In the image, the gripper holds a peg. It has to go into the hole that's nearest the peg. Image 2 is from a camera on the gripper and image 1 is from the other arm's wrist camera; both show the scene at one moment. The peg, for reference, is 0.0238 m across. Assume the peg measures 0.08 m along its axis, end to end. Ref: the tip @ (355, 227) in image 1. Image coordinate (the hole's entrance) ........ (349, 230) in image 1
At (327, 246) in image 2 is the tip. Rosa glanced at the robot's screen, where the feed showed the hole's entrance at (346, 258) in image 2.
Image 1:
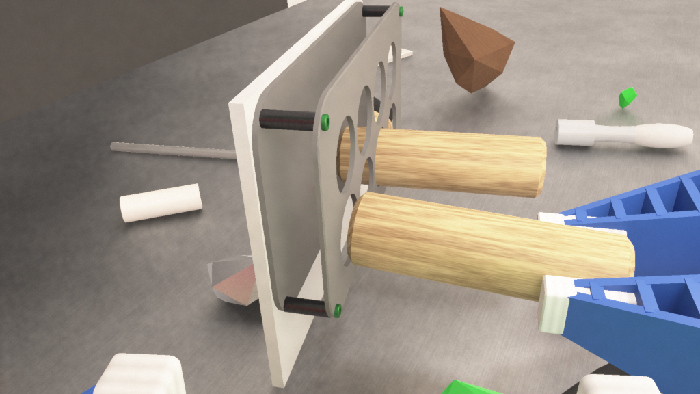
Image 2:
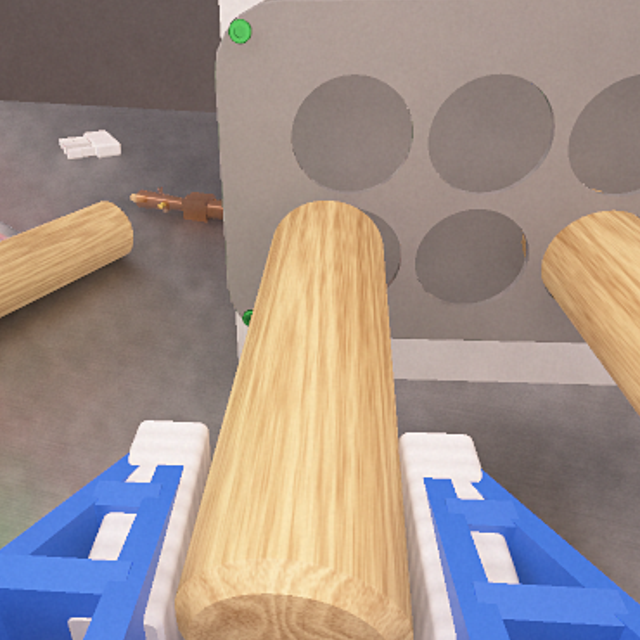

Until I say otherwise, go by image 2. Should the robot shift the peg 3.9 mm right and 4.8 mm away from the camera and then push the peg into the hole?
Not yet. Tilt the peg's back end 4° right and 3° towards the camera, pivoting on its tip. Then make that move, and guide it straight in.
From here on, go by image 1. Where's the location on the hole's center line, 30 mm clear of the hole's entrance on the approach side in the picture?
(440, 239)
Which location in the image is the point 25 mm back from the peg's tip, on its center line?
(433, 241)
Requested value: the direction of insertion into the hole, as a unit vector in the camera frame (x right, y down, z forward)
[-0.97, -0.08, 0.22]
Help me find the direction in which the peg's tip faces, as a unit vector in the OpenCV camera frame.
[-0.96, -0.16, 0.24]
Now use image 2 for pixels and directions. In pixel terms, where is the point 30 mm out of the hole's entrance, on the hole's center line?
(354, 334)
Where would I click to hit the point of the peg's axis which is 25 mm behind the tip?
(320, 314)
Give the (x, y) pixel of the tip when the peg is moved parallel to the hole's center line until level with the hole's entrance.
(327, 240)
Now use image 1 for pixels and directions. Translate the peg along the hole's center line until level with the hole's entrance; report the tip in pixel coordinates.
(346, 226)
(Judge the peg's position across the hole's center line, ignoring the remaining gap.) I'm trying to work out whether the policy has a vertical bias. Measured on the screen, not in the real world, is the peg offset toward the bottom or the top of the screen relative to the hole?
Top
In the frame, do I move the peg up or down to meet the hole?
down
